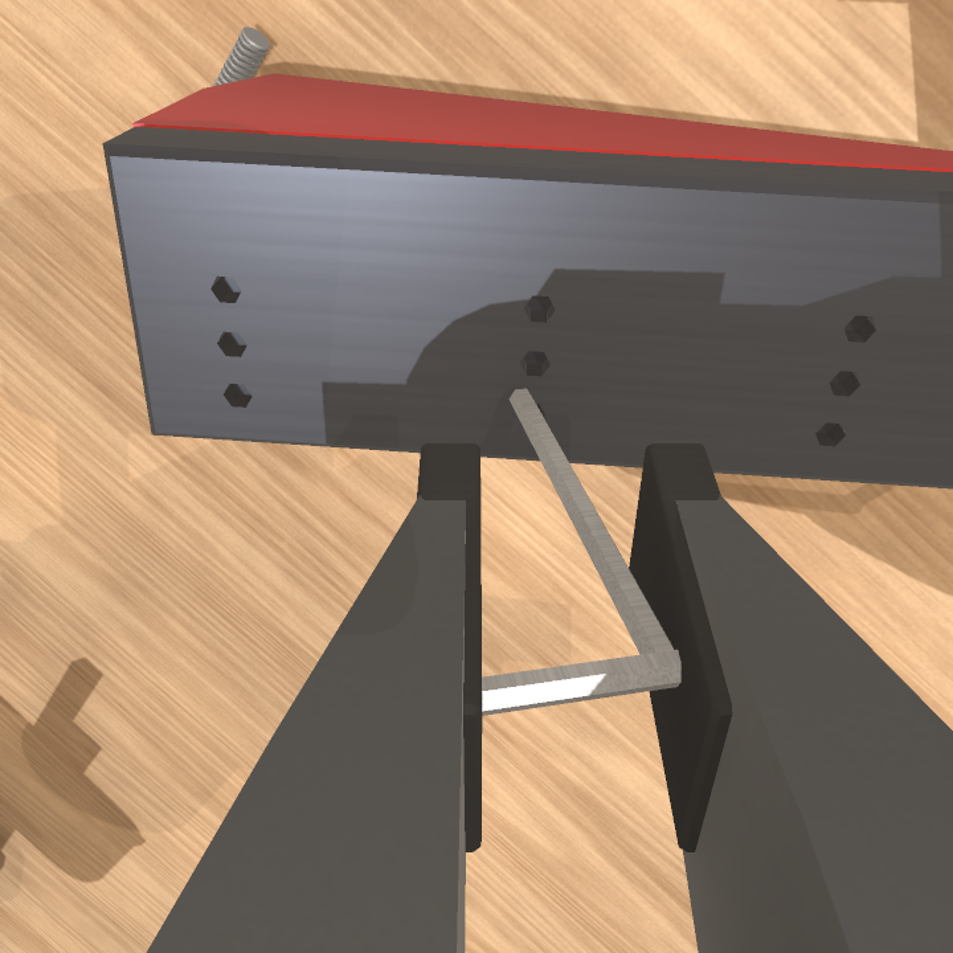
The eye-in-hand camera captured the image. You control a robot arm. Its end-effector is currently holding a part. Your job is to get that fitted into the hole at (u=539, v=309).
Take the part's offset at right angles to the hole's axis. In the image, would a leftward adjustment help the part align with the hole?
No

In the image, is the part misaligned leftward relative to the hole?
Yes

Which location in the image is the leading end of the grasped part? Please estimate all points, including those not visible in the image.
(520, 397)

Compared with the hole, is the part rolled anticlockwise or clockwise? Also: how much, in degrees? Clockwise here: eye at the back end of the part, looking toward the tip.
Anticlockwise, 2 degrees

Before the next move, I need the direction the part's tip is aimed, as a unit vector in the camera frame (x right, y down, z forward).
[-0.20, -0.51, 0.83]

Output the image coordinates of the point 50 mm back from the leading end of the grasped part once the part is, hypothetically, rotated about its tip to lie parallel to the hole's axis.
(506, 678)

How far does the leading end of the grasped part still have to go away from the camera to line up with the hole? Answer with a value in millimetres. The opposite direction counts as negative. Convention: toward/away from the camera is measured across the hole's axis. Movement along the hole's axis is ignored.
-11

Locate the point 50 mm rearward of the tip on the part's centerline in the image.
(667, 671)

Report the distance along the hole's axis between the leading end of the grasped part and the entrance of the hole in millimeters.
2 mm

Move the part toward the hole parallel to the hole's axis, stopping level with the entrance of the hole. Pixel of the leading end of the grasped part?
(520, 390)

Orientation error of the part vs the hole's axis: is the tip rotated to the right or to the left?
Left

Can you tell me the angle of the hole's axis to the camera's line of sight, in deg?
21 degrees

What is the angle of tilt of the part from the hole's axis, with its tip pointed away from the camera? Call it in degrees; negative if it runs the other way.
0

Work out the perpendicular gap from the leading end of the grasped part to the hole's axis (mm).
11 mm
